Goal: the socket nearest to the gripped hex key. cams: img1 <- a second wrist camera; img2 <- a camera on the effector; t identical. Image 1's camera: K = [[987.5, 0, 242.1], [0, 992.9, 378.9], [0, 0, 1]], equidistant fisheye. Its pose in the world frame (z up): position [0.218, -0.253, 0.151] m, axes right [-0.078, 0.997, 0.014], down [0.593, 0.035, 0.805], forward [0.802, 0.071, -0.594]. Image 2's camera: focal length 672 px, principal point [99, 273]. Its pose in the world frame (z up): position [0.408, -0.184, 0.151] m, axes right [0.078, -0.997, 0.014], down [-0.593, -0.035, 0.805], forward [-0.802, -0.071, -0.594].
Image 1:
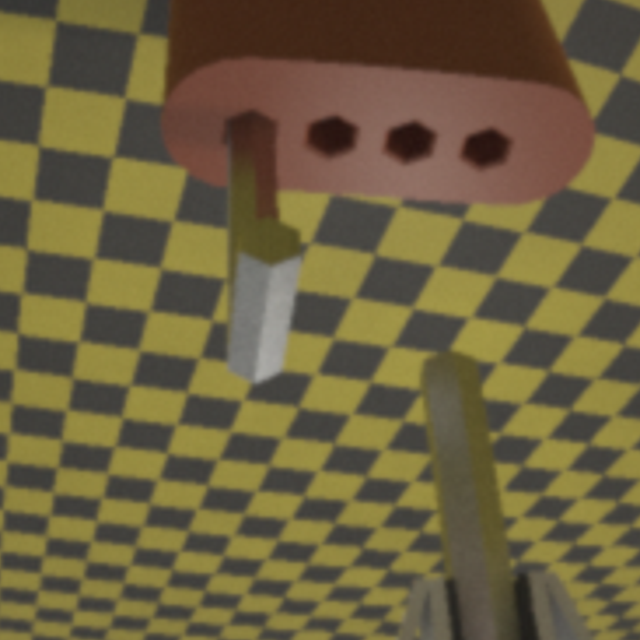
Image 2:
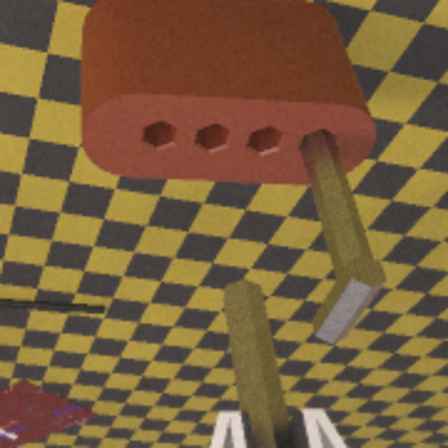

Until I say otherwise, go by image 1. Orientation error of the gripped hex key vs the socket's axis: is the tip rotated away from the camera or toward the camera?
toward
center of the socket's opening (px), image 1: [410, 143]
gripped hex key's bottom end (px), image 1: [447, 363]
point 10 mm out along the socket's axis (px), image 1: [419, 188]
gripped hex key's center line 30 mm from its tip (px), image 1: [482, 603]
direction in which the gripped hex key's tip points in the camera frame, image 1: [-0.04, -0.86, 0.51]
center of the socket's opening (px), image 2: [212, 138]
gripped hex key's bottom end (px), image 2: [241, 290]
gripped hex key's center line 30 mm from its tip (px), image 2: [267, 436]
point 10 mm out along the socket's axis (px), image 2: [218, 171]
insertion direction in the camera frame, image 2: [-0.01, -0.80, 0.59]
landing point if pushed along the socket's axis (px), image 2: [215, 138]
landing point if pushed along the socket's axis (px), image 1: [405, 142]
